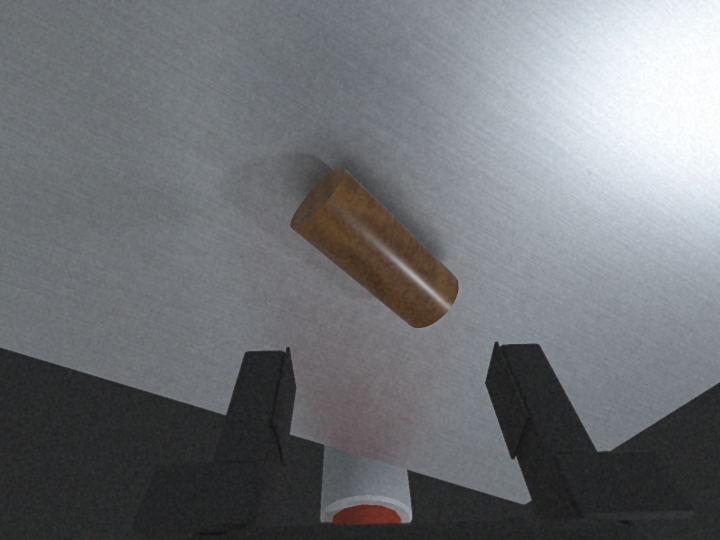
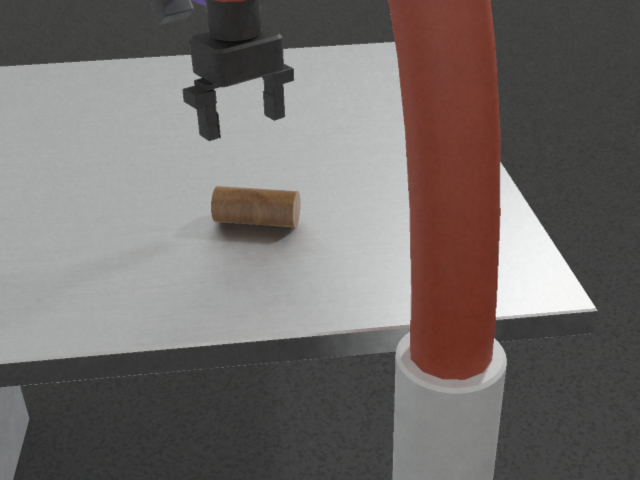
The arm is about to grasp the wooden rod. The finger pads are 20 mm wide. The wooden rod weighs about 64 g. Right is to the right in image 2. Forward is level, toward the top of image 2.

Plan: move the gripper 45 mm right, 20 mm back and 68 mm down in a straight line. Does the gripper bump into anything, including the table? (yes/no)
no
